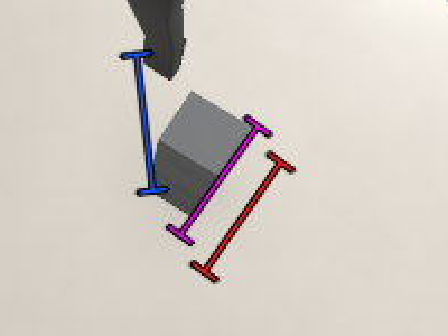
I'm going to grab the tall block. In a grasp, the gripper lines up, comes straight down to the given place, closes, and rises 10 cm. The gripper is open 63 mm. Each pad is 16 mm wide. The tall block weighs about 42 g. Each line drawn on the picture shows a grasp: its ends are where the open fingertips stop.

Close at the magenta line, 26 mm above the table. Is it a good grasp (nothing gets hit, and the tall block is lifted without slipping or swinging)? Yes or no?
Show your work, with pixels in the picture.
Open fingertips: (180, 235) and (257, 126)
Way in: clear.
The fingers overlap it by 42 mm from their tips.
Width at the pads: 24 mm
Once gripped, the pads press on it head-on.
Weight: about 42 g
Center of mass: (193, 161), 12 mm horizontally from the middle of where it's gripped
The pads can hold that.
Answer: Yes
